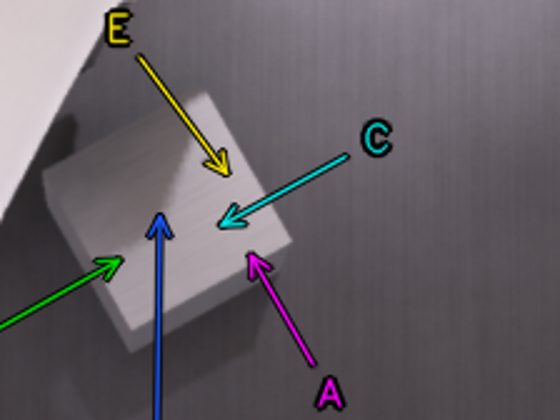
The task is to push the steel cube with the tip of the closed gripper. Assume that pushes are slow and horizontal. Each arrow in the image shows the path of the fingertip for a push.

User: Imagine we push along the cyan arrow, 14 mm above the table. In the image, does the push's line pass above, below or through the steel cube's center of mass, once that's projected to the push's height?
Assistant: Below it

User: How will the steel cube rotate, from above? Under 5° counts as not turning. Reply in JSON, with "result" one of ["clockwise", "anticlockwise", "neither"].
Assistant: {"result": "clockwise"}
